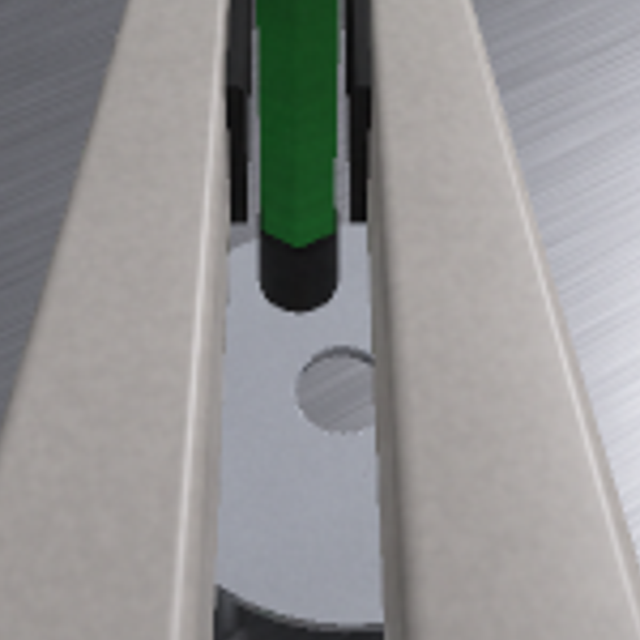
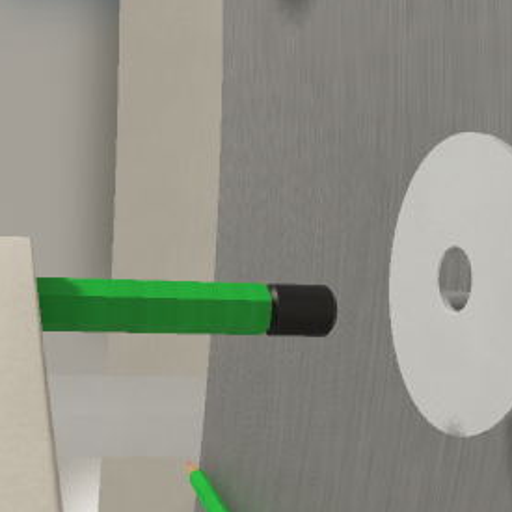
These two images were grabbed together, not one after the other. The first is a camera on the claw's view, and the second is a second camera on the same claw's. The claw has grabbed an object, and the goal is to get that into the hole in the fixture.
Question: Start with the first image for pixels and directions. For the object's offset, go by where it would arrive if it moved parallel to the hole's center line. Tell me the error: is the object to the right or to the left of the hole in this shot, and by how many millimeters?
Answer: To the left, 5 millimeters
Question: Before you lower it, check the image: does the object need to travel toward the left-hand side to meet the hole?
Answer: No
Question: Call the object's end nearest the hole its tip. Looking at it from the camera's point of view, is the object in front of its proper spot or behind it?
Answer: front
